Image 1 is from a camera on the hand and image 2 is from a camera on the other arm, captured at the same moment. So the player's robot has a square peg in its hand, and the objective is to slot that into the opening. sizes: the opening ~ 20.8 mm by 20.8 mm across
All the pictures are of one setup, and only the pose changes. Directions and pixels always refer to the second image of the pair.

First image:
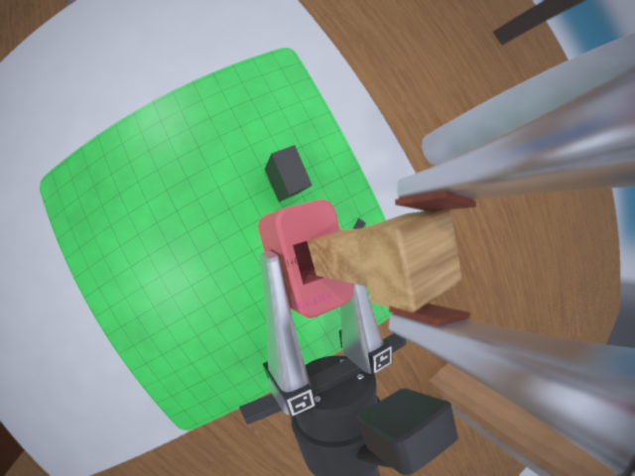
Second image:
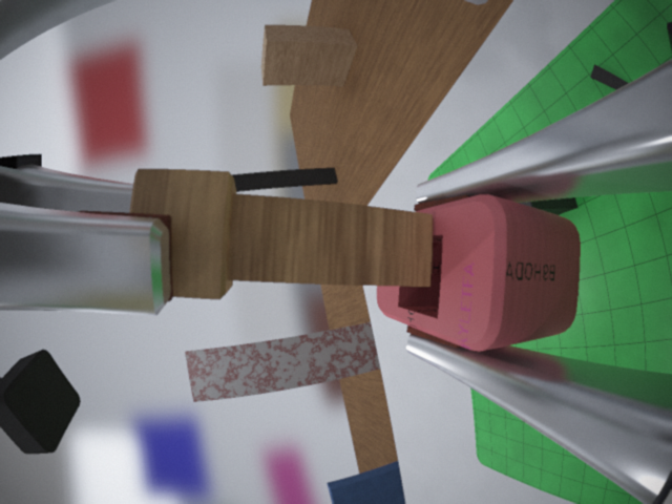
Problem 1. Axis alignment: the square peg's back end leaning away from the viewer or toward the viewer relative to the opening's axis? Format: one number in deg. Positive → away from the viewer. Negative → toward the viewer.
+0.5

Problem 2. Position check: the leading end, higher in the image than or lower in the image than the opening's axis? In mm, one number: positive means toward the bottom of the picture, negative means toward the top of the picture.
-6.4

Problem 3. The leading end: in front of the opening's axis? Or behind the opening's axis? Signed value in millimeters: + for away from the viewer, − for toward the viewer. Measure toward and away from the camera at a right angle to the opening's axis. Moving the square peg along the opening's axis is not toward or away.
+1.7

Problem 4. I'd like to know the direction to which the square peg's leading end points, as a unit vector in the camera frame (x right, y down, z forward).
[0.96, 0.05, 0.26]

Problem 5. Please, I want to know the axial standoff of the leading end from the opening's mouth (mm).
0.3 mm

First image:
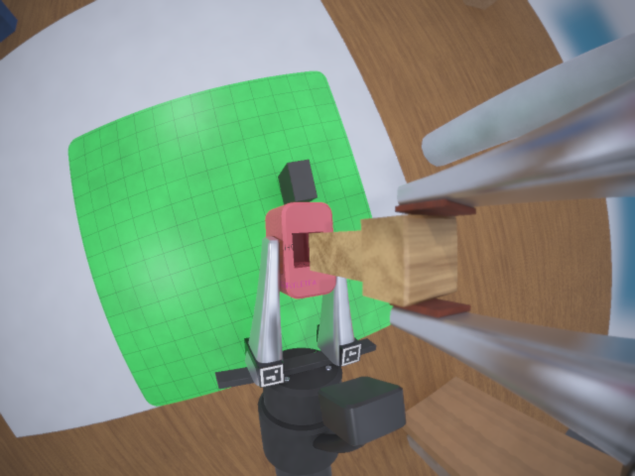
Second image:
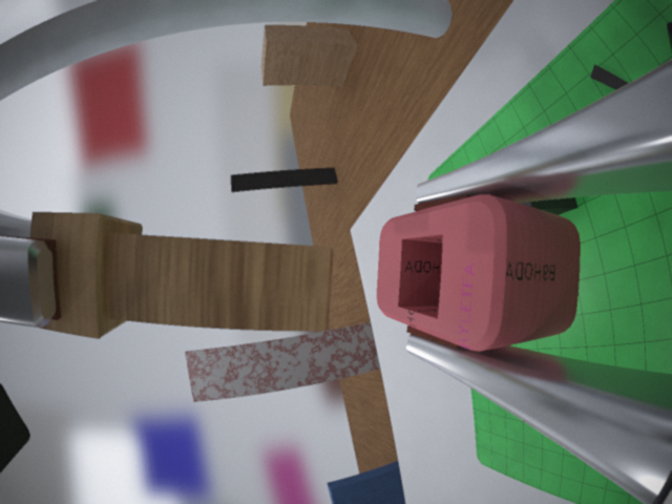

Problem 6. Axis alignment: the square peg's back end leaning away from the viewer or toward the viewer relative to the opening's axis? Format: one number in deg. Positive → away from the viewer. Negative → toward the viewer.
0.0

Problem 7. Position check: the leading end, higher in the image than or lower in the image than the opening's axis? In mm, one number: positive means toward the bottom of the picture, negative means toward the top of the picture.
+3.5

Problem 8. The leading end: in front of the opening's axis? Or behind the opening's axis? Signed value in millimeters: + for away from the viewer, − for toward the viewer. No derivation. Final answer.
+0.5

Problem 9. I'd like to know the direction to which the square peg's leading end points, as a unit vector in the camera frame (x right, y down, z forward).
[0.96, 0.06, 0.27]

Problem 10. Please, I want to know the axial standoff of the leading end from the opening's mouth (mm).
27.1 mm

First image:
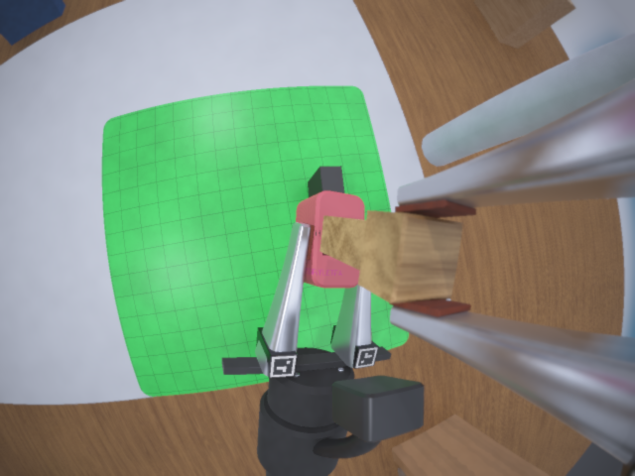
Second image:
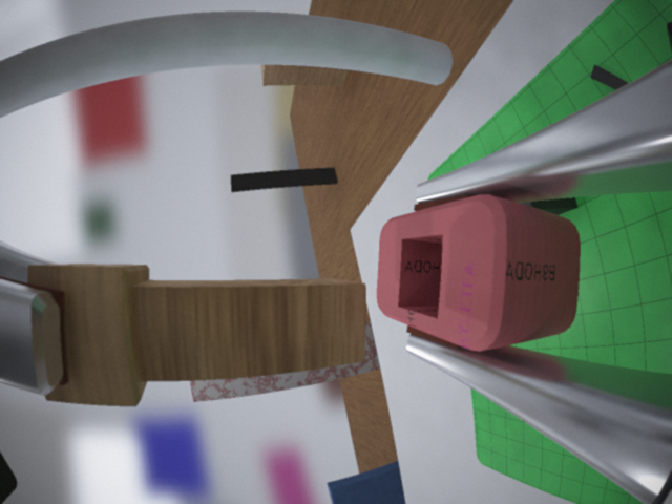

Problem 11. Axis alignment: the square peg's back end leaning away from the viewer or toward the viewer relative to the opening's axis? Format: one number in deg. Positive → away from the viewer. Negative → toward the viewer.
-9.2

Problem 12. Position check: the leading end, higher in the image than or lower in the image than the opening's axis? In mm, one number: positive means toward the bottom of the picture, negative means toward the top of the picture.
+11.2

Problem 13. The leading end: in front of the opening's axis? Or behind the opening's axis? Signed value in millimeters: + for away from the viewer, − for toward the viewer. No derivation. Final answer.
+1.8

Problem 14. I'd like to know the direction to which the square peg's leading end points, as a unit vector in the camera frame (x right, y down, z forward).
[0.91, 0.01, 0.42]

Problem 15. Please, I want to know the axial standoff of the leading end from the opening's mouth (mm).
19.6 mm

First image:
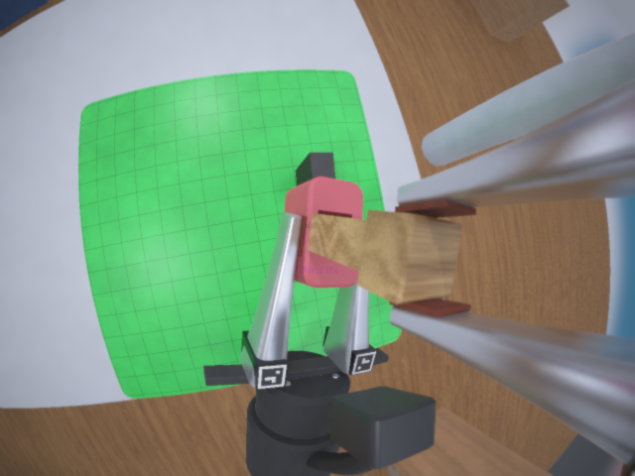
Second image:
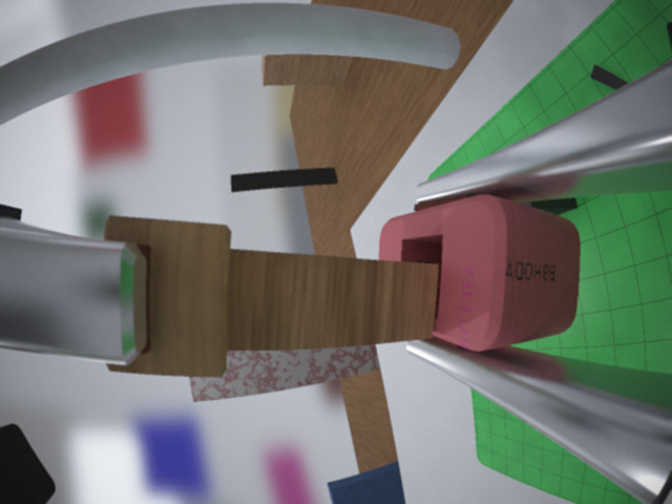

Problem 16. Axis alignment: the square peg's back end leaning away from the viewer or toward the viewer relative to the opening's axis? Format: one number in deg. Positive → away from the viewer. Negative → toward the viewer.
-8.2

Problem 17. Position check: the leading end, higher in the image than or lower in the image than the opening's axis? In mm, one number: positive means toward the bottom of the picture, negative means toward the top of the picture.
+6.2

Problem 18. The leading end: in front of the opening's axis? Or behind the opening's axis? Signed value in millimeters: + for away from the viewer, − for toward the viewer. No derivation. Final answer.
-0.7

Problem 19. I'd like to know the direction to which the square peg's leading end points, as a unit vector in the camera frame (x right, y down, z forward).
[0.91, 0.07, 0.40]

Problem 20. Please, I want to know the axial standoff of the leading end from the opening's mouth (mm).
1.4 mm

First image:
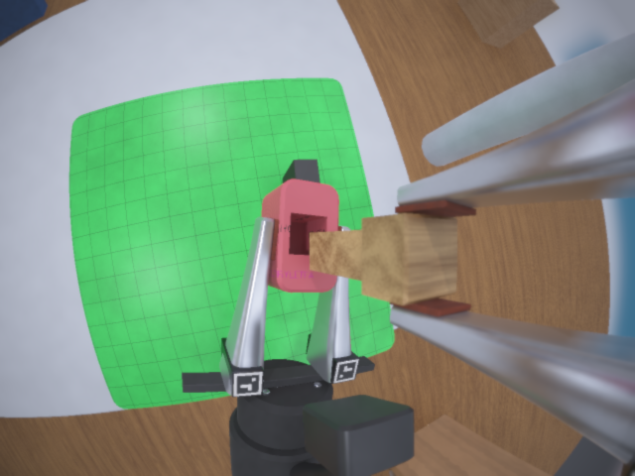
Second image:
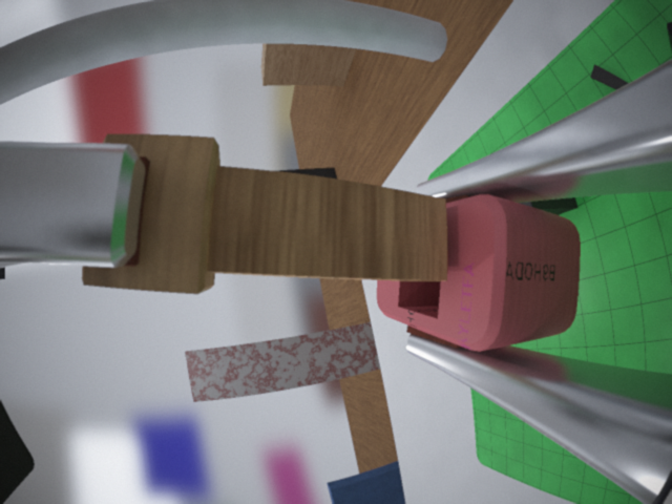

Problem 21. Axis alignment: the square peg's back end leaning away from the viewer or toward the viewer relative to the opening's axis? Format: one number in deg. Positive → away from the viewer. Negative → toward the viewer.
-2.7

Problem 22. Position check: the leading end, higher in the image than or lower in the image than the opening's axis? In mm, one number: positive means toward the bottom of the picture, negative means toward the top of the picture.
-8.2

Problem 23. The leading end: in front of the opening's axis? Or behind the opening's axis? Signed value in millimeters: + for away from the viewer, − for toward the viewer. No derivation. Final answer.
-7.6

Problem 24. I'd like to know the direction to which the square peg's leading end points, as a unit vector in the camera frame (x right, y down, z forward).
[0.95, 0.06, 0.31]

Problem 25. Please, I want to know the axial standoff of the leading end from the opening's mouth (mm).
3.4 mm

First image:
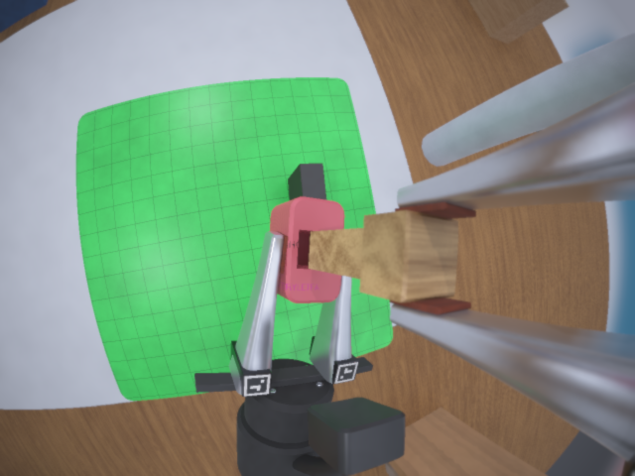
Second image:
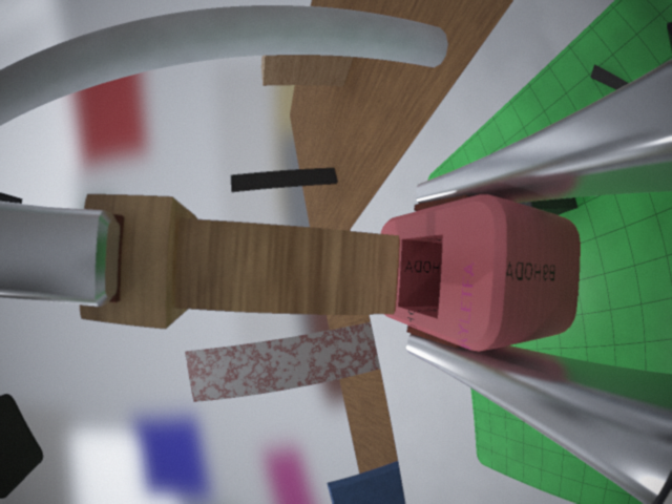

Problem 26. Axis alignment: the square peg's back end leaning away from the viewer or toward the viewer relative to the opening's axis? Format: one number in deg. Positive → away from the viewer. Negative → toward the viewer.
0.0

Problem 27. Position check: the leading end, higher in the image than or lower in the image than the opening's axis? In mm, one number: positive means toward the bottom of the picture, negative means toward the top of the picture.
0.0

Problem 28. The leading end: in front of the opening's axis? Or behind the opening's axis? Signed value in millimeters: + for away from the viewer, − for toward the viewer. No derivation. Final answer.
0.0

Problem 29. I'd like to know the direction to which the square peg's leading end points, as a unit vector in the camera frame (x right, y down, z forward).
[0.96, 0.06, 0.27]

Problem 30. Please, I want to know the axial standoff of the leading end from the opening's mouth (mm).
11.0 mm
